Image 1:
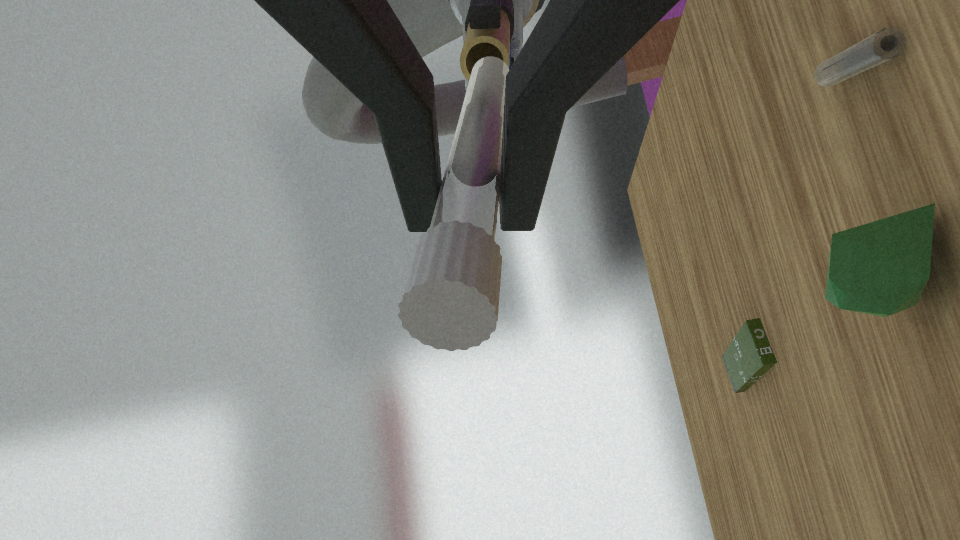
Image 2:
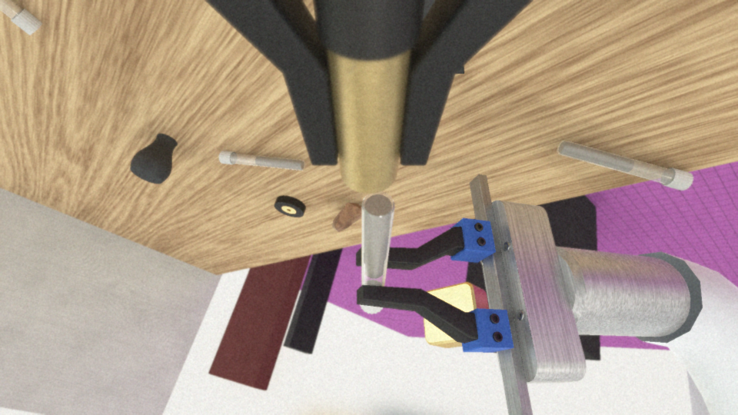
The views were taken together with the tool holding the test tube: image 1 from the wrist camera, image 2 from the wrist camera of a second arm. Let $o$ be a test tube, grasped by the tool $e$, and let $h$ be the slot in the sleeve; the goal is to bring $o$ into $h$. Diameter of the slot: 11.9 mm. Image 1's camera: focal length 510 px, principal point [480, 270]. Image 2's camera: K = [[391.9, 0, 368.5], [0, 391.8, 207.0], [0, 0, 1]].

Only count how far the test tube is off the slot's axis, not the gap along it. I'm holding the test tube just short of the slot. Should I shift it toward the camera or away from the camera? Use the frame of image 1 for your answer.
I should shift it away from the camera.
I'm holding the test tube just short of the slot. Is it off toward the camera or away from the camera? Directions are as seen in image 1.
It's off toward the camera.
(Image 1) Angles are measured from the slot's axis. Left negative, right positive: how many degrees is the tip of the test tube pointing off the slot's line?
2°
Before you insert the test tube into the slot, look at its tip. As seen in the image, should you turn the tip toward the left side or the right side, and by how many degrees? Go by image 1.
The left side, 2 degrees
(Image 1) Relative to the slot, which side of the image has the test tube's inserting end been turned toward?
Right
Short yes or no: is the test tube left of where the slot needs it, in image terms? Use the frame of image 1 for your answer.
No
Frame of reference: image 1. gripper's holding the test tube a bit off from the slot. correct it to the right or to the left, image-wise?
to the left
